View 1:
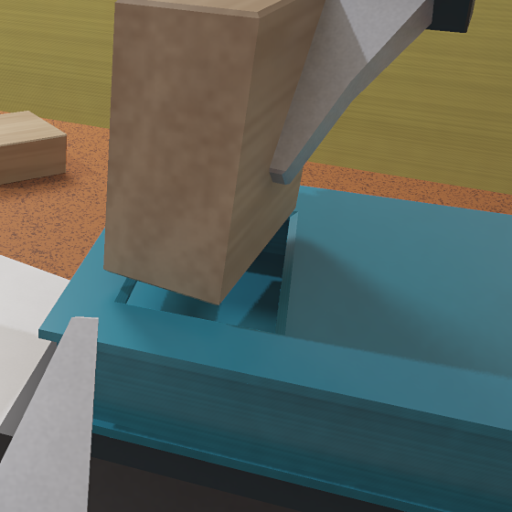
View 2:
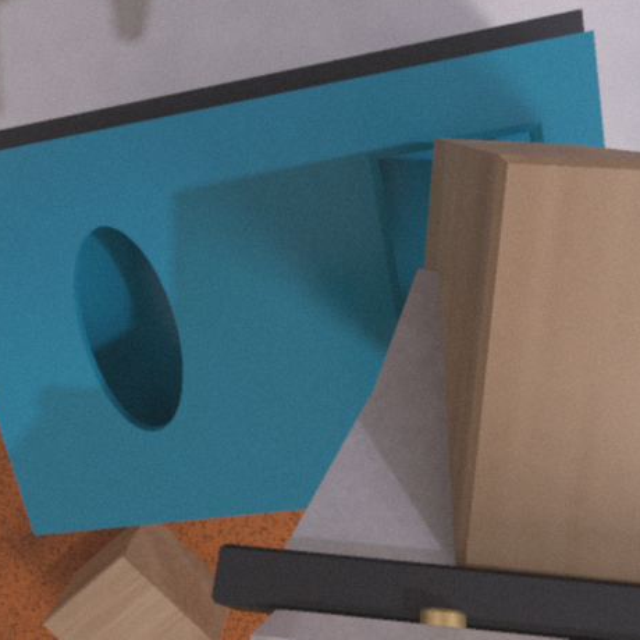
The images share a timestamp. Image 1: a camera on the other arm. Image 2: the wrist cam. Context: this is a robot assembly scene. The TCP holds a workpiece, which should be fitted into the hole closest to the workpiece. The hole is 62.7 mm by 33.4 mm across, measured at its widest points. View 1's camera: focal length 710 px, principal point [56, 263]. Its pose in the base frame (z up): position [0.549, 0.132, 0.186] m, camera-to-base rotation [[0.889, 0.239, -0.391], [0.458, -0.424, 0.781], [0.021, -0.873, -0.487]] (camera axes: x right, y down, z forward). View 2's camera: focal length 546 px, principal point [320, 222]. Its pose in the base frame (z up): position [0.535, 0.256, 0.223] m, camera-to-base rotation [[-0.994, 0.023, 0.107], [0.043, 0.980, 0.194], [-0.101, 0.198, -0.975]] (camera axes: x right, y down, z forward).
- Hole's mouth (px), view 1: [217, 251]
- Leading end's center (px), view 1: [206, 239]
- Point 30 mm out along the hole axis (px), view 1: [234, 140]
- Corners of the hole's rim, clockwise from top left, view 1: [175, 195], [290, 213], [275, 328], [124, 299]
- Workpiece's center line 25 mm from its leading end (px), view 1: [218, 145]
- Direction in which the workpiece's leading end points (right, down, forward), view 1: [0.00, 0.87, 0.50]
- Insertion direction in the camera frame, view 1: [-0.02, 0.87, 0.49]
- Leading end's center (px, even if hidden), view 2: [488, 273]
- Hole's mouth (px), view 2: [473, 281]
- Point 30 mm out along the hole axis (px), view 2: [503, 333]
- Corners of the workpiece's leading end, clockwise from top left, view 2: [437, 142], [566, 148], [535, 395], [417, 385]
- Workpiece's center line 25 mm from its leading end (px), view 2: [518, 312]
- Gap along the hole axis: 4.4 mm
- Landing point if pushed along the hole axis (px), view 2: [484, 267]
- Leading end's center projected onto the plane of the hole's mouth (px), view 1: [204, 254]
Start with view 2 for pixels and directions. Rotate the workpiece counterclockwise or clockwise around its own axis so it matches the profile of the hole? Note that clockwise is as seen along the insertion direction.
Counterclockwise
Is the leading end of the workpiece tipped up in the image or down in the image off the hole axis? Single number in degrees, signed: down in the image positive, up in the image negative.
1
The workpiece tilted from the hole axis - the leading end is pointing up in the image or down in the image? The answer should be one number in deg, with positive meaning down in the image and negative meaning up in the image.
1
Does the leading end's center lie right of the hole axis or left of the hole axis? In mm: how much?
2.2 mm right
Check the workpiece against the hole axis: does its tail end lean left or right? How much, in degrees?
0 degrees
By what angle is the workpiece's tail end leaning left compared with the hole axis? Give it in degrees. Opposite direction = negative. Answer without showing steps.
0
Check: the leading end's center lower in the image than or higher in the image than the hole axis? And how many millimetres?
3.4 mm higher
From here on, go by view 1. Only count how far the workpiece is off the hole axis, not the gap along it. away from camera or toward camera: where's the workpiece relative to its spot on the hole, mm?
toward camera, 2.7 mm
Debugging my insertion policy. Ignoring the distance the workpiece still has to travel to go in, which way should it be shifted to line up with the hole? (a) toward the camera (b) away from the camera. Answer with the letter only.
b
